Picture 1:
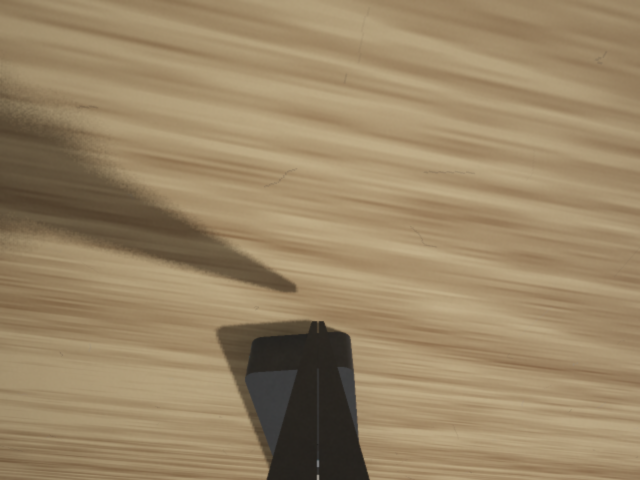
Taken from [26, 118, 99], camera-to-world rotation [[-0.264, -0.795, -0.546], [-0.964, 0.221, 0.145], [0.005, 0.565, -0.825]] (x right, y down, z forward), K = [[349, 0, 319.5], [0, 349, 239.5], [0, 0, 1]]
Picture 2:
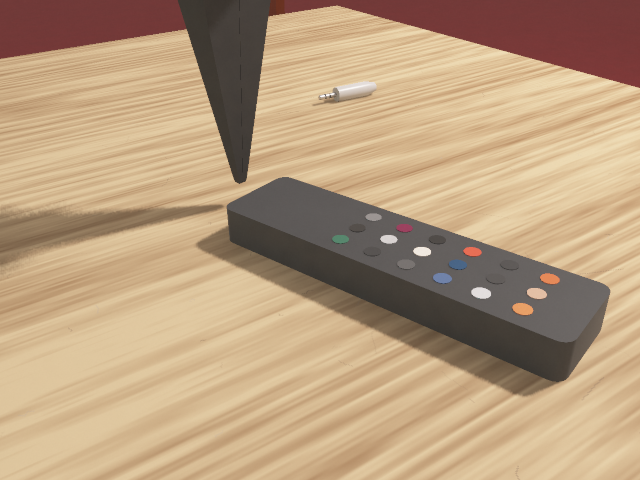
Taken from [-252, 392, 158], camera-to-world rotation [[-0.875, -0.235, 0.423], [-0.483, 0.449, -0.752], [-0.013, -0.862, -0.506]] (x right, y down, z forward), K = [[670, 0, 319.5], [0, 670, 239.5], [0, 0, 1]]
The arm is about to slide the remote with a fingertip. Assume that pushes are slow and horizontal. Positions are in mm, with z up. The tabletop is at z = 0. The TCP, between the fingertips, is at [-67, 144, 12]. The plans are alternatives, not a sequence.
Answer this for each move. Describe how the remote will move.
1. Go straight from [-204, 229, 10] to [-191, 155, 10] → It slides, and turns counterclockwise by about 25° (seen from above).
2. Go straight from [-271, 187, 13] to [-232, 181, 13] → It slides along with almost no turn.
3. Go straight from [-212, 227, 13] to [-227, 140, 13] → It slides, and turns counterclockwise by about 35° (seen from above).
